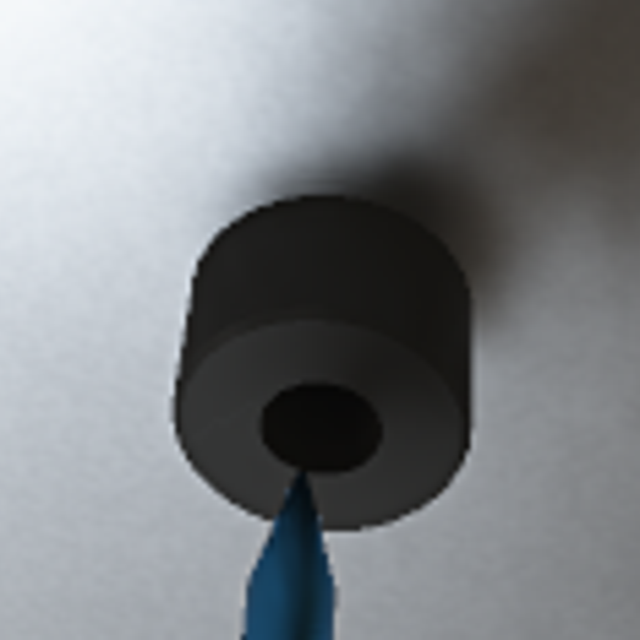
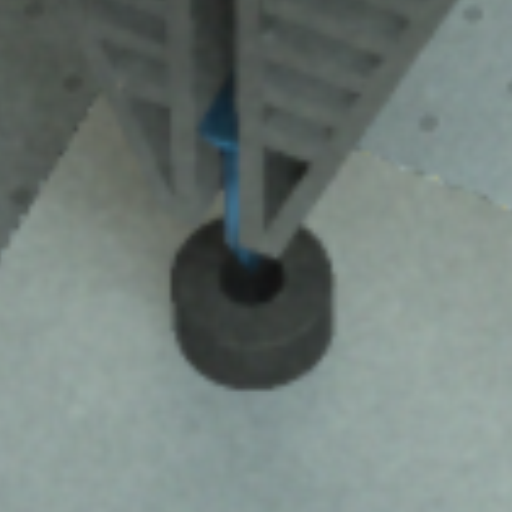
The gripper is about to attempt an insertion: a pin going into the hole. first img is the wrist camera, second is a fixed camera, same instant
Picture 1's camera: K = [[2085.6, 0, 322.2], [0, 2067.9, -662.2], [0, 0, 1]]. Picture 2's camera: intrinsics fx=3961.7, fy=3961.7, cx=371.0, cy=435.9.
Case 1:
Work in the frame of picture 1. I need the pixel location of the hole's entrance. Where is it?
[320, 429]
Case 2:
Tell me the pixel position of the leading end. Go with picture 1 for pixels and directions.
[301, 476]
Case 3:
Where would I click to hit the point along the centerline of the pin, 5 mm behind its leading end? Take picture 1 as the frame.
[293, 575]
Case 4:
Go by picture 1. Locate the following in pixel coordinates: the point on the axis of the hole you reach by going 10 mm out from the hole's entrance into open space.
[304, 628]
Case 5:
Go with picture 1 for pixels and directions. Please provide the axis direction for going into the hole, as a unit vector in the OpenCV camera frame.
[0.07, -0.35, 0.93]
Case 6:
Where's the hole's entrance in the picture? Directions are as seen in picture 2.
[251, 277]
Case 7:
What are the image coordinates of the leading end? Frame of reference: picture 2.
[251, 272]
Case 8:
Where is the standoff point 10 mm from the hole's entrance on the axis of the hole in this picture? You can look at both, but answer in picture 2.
[247, 215]
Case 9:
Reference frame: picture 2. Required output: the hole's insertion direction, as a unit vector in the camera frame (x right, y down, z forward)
[0.01, 0.49, 0.87]
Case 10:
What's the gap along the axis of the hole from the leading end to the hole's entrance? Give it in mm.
2.2 mm
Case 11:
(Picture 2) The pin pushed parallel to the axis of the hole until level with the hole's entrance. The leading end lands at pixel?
[252, 285]
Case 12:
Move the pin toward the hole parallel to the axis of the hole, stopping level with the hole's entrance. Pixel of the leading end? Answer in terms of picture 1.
[305, 435]
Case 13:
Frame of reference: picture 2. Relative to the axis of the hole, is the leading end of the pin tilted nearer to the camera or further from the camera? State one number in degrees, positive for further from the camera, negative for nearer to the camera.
0
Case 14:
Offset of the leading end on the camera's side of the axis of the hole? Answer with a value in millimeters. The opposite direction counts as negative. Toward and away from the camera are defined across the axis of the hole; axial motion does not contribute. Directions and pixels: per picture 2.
0.8
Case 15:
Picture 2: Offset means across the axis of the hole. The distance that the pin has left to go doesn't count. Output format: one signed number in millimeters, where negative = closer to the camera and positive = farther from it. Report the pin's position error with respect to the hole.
-0.8
